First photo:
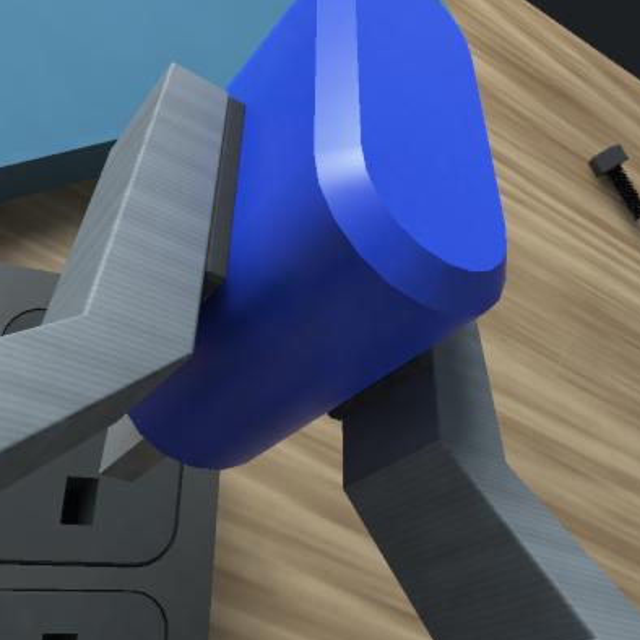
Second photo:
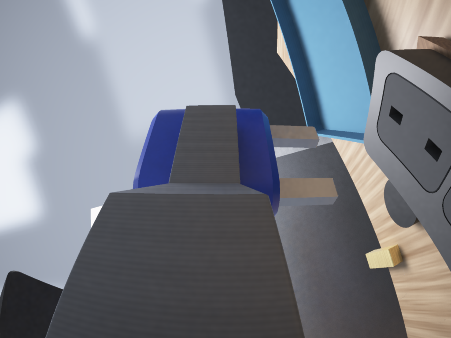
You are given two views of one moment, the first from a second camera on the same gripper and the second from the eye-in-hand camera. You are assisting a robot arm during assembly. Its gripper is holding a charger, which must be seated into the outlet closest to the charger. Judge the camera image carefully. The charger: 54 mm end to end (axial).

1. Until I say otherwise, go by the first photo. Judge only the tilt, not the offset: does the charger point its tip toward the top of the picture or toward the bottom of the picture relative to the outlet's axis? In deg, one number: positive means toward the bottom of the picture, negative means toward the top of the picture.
11
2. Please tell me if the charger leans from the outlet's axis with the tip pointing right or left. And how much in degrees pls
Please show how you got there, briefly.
Tip at (134, 369)
50 mm back along its center line: (395, 121)
If it were straight, that would be at (298, 186)
The difference has a component of 113.2 px right
At about 12.07 px/mm, that's 113.2 / 12.07 = 9.4 mm
Its tail end leans asin(9.4 / 50) = 11° that way, so its tip points left
Final answer: left, 11 degrees
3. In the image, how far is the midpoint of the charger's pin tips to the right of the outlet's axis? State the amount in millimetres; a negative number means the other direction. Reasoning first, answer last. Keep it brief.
Tip at (134, 369), outlet at (89, 432)
Gap along the axis ≈ 40.3 mm
Pushed straight in, it lands at (80, 430)
Its miss has a component of 9.4 px left
Scale that way ≈ 6.1 px/mm
Offset = 9.4 / 6.1 = 1.5 mm
Final answer: -1.5
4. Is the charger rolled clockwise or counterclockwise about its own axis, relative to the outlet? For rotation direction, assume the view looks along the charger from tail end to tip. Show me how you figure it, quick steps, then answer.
Across its tip, its midline runs from (119, 364) to (149, 374)
Matched to the outlet, that would run from (119, 366) to (149, 372)
So it's rolled about 7° clockwise
Final answer: clockwise
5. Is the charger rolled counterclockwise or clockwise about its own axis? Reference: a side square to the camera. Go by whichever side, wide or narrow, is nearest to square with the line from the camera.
counterclockwise
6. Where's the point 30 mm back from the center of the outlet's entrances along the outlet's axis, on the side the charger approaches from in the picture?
(128, 392)
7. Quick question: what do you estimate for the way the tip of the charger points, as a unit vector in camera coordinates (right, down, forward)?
[-0.59, 0.51, 0.62]
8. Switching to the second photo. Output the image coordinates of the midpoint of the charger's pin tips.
(324, 161)
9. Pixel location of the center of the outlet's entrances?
(413, 131)
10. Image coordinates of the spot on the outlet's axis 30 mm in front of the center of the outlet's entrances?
(353, 150)
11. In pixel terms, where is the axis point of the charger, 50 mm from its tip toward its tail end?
(160, 161)
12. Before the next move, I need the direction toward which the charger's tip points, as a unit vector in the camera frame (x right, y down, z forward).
[1.00, 0.00, 0.00]
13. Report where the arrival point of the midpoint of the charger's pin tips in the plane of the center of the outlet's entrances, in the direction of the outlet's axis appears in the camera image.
(412, 134)
